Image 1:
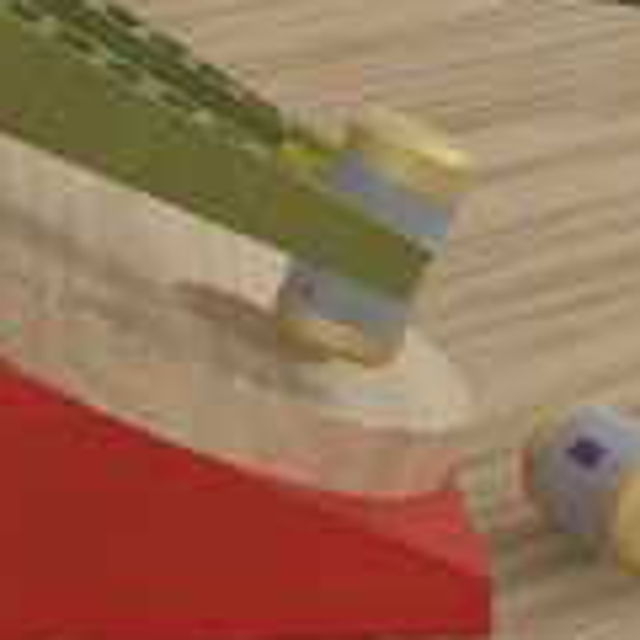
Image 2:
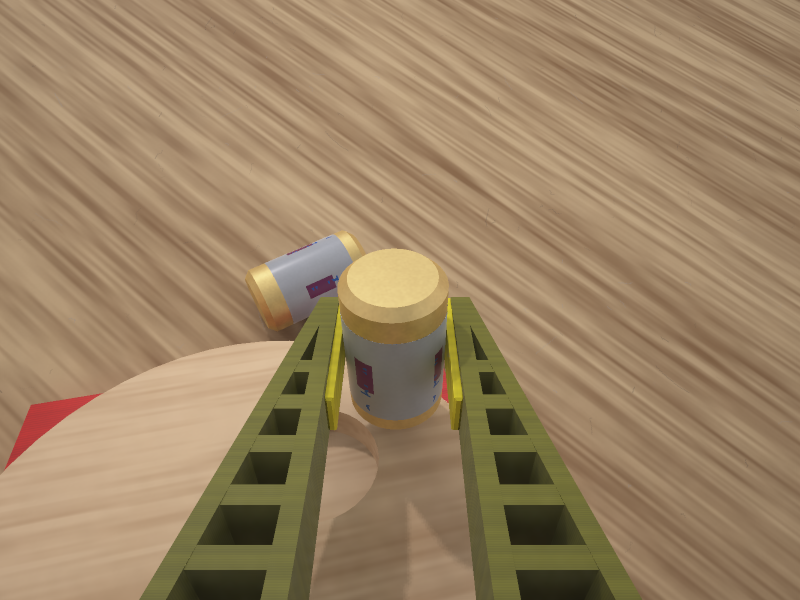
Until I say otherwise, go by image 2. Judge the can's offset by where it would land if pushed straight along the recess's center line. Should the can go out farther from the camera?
No
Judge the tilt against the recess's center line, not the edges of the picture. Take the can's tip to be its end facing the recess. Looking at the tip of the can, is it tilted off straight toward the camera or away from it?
Away
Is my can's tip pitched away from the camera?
Yes.
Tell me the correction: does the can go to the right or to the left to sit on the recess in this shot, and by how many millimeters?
To the left, 20.5 millimeters
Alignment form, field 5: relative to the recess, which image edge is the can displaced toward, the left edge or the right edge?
Right edge
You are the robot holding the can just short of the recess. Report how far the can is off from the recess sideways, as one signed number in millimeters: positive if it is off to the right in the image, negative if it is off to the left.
+20.5 mm
